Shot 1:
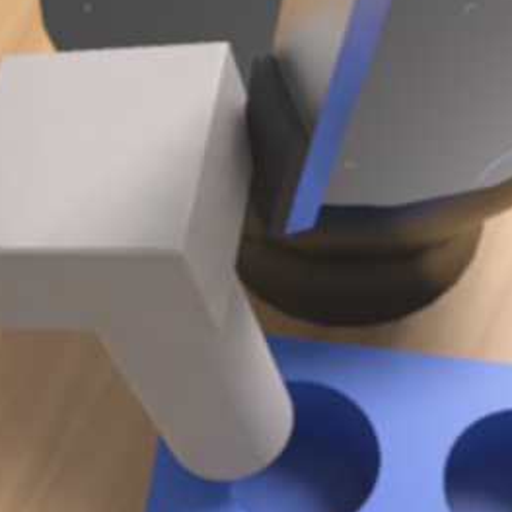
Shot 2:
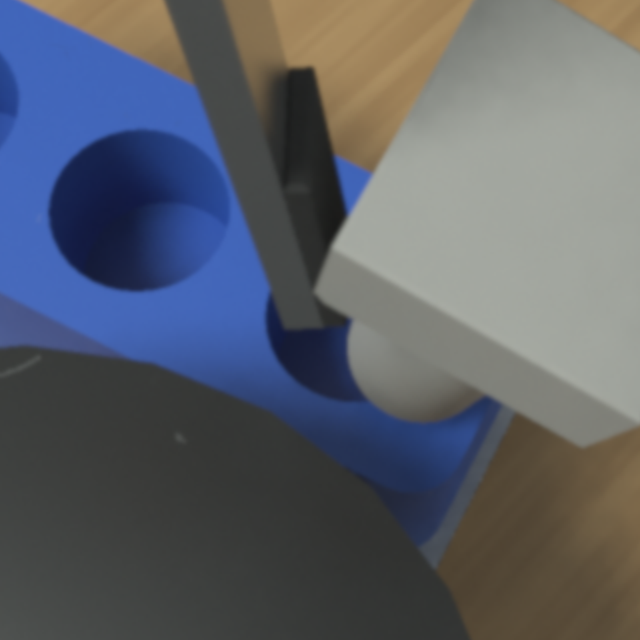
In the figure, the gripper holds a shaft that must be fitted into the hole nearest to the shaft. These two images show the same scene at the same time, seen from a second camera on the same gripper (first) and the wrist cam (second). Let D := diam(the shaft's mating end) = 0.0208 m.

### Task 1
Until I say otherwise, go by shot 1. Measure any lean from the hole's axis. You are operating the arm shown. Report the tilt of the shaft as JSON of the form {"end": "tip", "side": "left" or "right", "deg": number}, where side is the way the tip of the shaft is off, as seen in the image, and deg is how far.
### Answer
{"end": "tip", "side": "right", "deg": 9}
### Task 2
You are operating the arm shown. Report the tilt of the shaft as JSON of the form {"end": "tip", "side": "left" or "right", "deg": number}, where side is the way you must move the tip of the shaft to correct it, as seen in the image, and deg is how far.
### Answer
{"end": "tip", "side": "left", "deg": 9}
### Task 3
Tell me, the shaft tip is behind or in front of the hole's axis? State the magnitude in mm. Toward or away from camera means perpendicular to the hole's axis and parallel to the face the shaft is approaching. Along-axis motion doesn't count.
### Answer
4.9 mm behind
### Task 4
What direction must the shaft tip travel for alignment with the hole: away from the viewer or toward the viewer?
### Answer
toward
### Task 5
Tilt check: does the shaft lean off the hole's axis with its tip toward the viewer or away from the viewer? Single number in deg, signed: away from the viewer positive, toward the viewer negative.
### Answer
-6
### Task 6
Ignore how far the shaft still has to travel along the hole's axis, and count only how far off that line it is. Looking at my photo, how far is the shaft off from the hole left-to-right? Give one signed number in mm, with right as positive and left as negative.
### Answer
-10.6 mm
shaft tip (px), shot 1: (228, 420)
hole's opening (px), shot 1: (298, 454)
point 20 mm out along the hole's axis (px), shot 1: (296, 409)
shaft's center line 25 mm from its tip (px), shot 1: (188, 345)
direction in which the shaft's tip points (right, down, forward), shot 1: [0.32, 0.55, 0.77]
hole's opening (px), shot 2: (355, 316)
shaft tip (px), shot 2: (421, 349)
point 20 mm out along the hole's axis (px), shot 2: (355, 262)
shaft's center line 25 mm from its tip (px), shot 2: (456, 310)
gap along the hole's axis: 6.0 mm
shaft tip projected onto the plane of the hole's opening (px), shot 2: (419, 363)
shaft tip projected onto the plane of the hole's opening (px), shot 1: (231, 433)
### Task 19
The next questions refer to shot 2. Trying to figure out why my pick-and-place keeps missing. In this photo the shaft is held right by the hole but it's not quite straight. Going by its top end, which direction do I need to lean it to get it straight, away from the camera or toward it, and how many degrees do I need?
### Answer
Away from the camera, 8°
